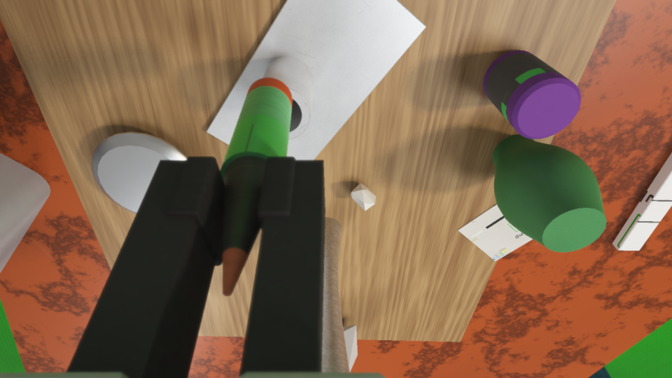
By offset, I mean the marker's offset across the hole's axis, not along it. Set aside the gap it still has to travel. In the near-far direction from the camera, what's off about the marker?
It's too near the camera.
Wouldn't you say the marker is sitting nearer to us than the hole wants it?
Yes
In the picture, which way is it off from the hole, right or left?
left
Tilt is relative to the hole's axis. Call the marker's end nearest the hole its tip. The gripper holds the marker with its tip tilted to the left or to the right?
The tip is tilted to the left.
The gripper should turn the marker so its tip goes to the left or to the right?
So the tip goes to the right.
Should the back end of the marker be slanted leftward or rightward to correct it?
It should be slanted leftward.
